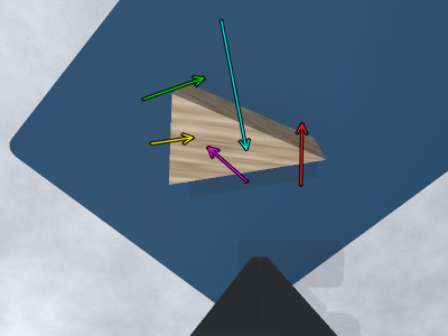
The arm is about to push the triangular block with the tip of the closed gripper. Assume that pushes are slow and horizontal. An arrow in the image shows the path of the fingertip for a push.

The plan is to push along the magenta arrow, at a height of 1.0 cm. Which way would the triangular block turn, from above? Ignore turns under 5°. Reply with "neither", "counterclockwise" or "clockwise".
clockwise
